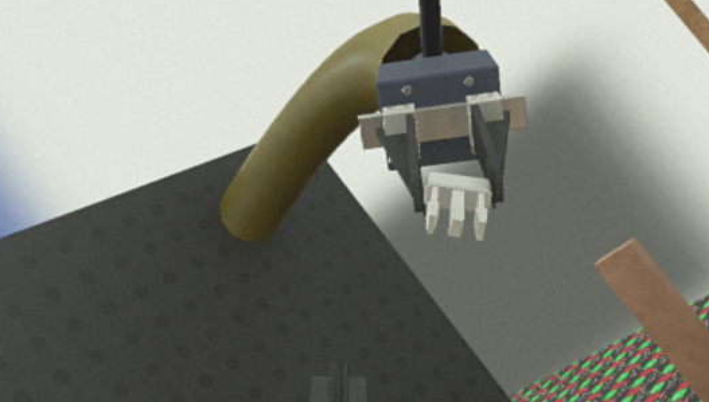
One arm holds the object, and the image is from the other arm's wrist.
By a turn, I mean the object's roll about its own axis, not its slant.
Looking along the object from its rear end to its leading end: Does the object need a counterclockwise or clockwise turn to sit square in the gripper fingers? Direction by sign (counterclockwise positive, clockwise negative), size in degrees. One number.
-14
